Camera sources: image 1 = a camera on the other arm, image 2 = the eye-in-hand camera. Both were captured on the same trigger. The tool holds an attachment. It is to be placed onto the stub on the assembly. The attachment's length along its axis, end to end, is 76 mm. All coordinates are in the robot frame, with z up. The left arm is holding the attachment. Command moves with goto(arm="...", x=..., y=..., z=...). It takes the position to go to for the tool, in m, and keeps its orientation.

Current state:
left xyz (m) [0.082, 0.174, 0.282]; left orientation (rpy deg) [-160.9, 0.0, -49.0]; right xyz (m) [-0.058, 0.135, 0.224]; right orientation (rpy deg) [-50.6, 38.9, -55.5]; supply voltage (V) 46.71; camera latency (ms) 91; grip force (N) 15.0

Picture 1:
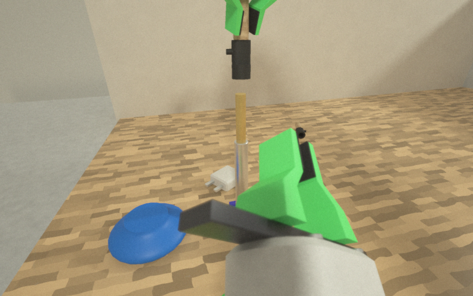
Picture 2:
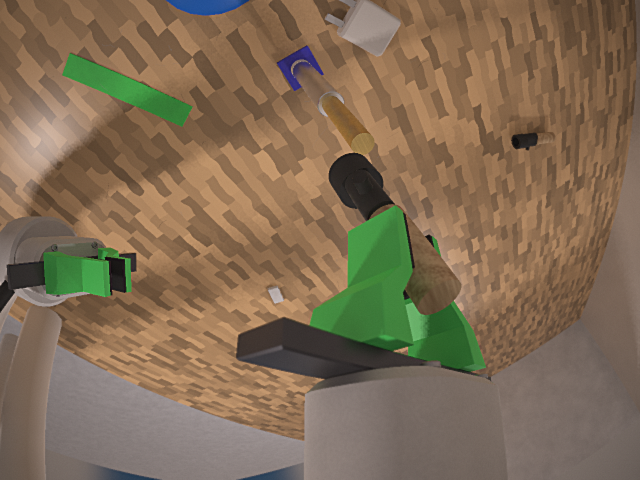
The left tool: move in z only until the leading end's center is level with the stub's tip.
goto(arm="left", x=0.082, y=0.174, z=0.263)
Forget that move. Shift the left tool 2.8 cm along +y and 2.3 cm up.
goto(arm="left", x=0.082, y=0.202, z=0.305)
